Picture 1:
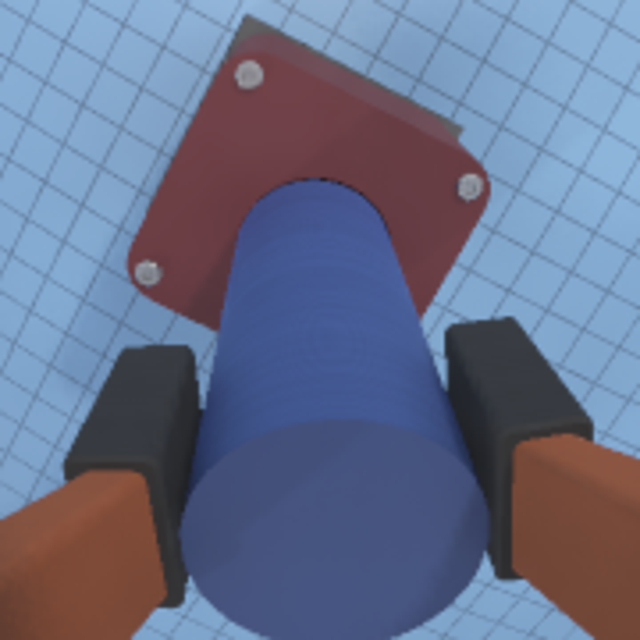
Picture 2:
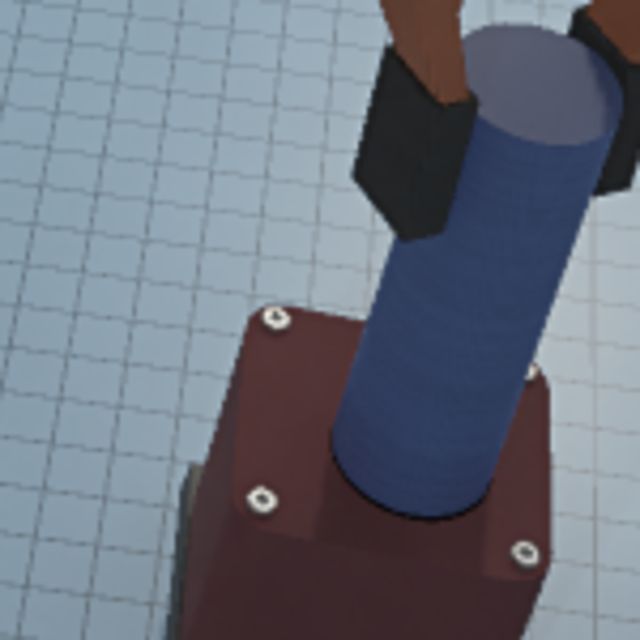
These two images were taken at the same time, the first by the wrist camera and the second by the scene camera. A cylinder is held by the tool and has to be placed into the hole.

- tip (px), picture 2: [412, 450]
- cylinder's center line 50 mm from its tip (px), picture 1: [322, 370]
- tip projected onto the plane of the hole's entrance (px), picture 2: [410, 454]
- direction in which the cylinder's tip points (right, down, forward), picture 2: [-0.21, 0.84, 0.50]
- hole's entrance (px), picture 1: [314, 252]
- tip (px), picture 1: [313, 254]
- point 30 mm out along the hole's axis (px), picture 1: [319, 312]
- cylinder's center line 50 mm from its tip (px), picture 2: [480, 250]

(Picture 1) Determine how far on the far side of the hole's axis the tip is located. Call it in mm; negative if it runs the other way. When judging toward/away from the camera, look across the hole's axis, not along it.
-0.1
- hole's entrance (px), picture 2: [412, 454]
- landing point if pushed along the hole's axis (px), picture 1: [312, 252]

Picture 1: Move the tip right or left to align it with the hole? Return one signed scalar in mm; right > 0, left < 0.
0.2

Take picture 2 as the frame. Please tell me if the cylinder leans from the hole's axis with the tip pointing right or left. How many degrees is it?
0°
